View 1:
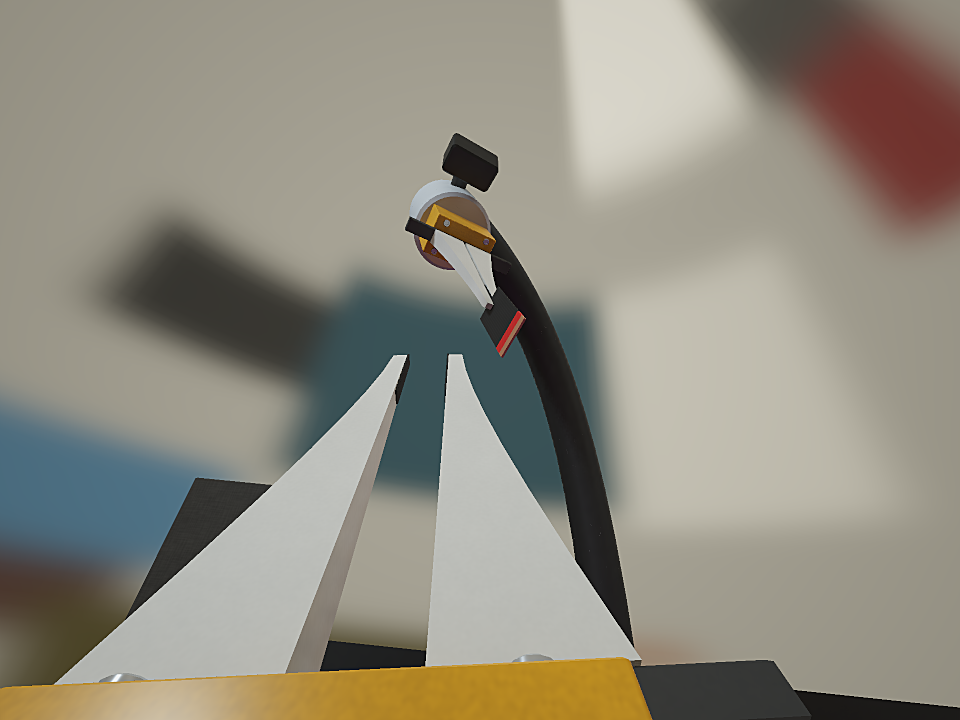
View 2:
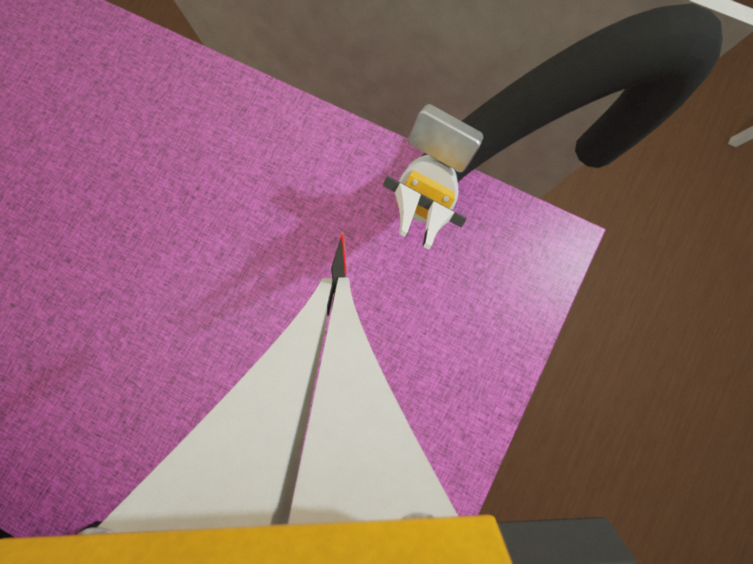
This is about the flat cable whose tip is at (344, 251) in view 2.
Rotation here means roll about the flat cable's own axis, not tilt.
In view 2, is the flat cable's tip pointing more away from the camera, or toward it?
Away
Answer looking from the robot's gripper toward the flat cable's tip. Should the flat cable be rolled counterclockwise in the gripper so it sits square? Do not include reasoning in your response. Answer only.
No
